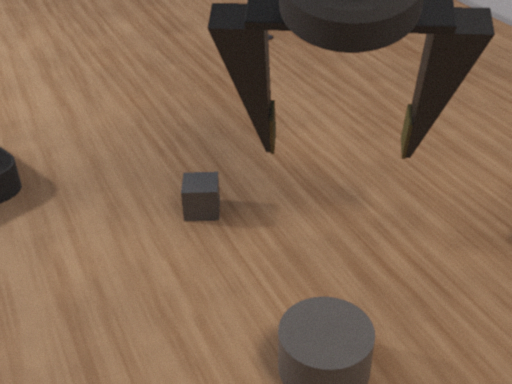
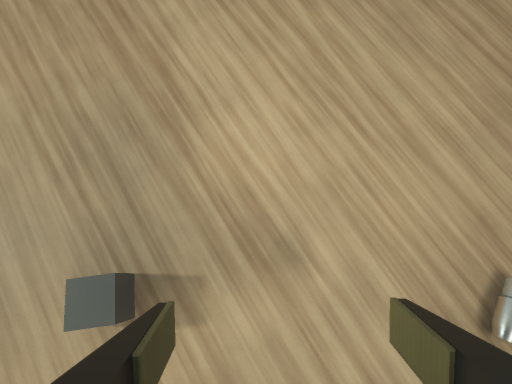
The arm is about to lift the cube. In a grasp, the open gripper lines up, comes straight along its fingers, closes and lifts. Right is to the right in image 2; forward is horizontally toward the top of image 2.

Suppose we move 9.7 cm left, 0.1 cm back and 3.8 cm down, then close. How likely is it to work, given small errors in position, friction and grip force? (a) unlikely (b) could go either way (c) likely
b

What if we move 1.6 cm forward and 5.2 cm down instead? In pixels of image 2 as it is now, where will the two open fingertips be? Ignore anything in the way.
[201, 279] and [345, 277]

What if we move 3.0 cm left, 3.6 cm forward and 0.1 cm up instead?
[108, 227] and [305, 224]

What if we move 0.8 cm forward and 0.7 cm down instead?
[181, 300] and [379, 297]
